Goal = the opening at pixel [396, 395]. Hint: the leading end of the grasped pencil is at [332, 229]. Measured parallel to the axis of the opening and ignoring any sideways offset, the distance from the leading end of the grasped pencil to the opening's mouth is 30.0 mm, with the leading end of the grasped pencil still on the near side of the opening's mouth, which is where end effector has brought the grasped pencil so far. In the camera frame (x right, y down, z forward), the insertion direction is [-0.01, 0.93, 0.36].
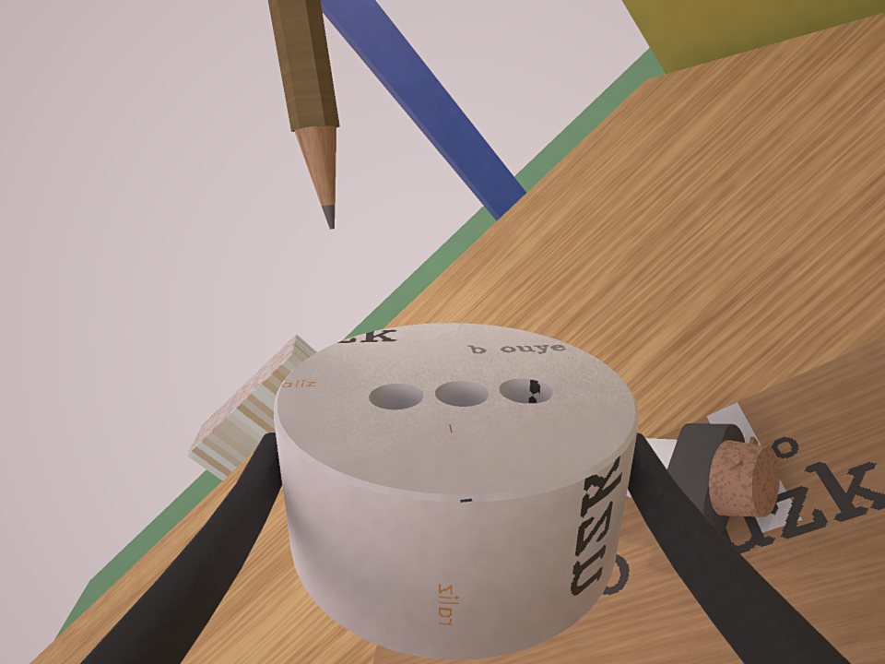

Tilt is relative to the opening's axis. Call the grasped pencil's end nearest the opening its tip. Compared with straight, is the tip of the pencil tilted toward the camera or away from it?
The tip is tilted 6.6° toward the camera.
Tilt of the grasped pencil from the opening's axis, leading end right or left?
Right
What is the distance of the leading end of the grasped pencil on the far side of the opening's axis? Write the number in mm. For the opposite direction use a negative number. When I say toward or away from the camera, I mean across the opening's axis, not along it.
15.0
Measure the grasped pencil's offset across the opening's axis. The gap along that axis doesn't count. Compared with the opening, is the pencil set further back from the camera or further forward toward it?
Further back
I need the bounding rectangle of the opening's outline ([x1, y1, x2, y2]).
[369, 383, 423, 409]
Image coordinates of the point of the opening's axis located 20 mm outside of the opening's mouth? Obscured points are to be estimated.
[393, 298]
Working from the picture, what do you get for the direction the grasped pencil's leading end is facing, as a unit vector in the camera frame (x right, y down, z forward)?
[0.11, 0.96, 0.27]
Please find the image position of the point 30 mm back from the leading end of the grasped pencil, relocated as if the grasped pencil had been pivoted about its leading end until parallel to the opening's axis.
[320, 58]
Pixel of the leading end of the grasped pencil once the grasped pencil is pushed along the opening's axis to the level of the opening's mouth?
[342, 366]
